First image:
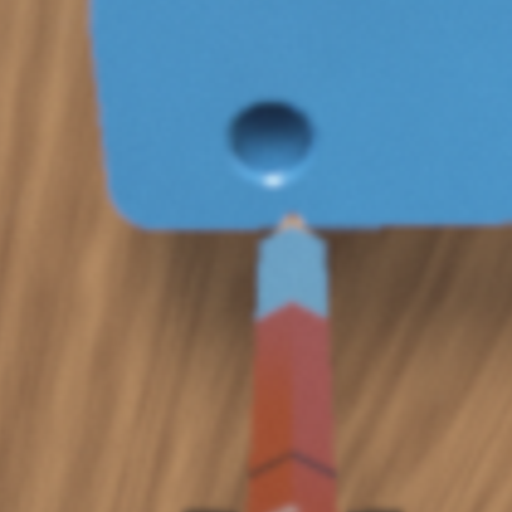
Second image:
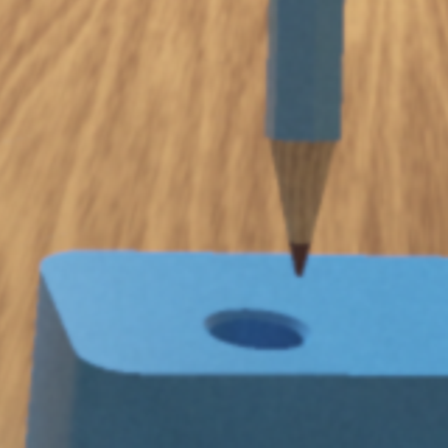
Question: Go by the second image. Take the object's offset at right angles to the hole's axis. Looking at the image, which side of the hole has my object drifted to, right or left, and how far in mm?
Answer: Right, 4.4 mm
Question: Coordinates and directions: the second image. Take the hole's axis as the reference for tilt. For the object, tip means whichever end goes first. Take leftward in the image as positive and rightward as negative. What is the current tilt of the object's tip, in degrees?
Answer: -5°
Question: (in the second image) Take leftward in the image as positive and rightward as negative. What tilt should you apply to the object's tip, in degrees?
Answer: 5°
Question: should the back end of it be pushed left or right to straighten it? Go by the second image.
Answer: right
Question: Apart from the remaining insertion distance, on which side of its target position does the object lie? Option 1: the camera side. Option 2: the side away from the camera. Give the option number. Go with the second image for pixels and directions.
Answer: 1
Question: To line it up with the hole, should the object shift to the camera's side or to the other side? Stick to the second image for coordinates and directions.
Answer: the other side
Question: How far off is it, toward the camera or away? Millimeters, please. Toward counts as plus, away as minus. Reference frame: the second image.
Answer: +5.2 mm
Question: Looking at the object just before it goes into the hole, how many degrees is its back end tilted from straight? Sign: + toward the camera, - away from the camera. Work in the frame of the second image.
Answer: -12°
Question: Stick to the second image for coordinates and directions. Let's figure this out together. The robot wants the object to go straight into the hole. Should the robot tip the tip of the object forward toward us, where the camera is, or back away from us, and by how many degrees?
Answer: Back away from us, 12 degrees.
